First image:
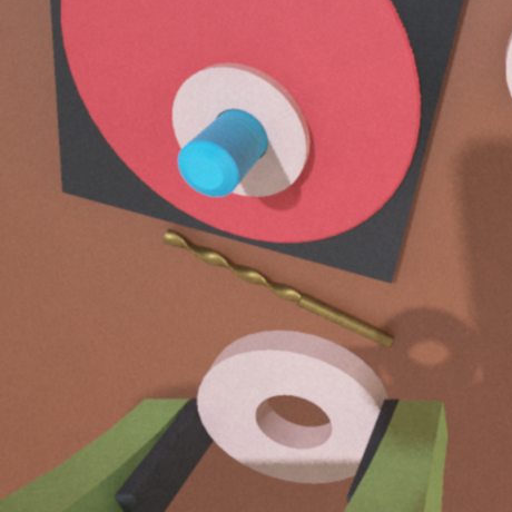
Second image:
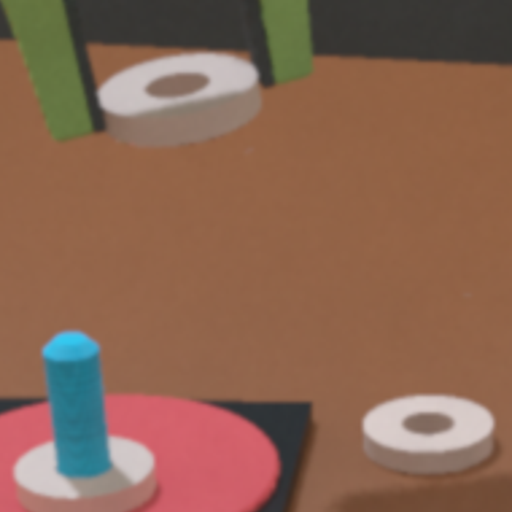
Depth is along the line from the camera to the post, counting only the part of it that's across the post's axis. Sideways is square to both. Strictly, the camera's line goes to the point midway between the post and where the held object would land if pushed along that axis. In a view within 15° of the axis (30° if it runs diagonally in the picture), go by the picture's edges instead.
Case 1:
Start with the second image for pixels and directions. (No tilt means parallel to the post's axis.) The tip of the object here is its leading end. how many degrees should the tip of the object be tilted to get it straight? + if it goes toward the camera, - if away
+4°

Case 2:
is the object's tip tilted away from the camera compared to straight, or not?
yes

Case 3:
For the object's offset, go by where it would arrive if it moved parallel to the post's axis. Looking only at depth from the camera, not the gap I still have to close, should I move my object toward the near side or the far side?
Toward the far side.

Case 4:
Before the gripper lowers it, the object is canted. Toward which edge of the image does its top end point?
Left

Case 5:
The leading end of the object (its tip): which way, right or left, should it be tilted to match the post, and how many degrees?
Left, 6°

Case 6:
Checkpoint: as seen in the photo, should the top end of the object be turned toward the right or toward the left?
right

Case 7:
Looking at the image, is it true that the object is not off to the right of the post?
No
